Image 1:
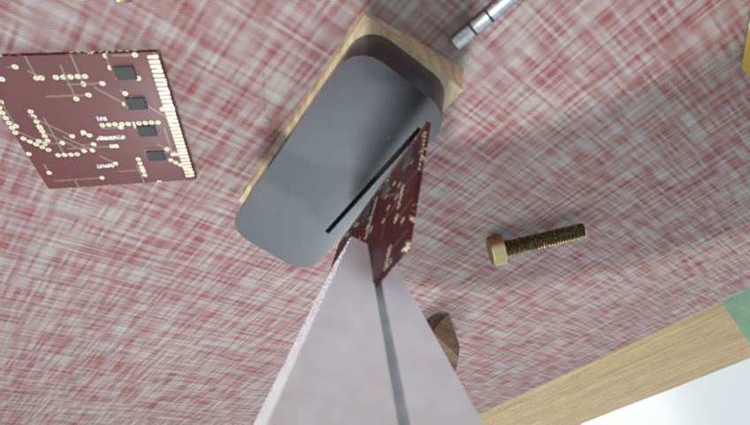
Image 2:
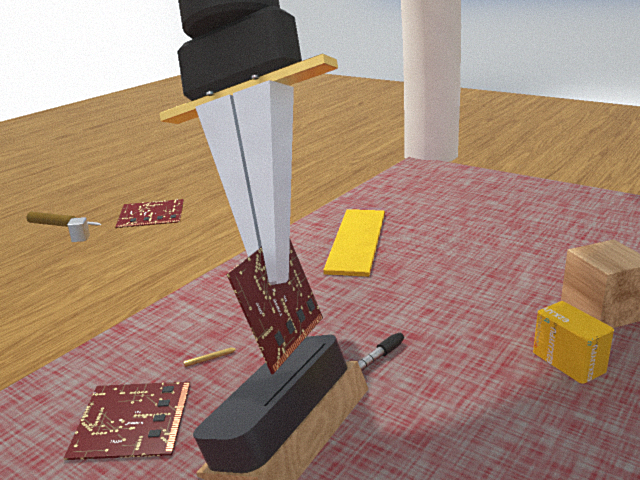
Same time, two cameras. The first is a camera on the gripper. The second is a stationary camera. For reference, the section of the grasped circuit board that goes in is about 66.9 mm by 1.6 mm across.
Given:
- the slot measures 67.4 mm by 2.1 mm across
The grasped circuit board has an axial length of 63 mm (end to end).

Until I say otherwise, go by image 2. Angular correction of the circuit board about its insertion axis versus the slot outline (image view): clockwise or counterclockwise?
clockwise
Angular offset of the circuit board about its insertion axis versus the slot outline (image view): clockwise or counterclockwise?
counterclockwise
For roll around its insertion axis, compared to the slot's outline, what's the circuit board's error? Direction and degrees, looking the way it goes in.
Counterclockwise 6°
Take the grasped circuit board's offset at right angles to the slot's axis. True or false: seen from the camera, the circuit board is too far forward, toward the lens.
False
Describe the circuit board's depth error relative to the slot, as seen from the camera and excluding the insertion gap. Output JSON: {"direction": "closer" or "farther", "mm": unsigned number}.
{"direction": "farther", "mm": 7.2}
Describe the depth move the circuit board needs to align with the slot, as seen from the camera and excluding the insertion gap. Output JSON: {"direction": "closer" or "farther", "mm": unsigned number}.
{"direction": "closer", "mm": 7.2}
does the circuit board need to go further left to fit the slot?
yes
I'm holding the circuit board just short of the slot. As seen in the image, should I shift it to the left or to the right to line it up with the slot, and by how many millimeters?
To the left, 7.6 mm
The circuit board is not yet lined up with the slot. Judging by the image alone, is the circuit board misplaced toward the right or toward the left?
Toward the right
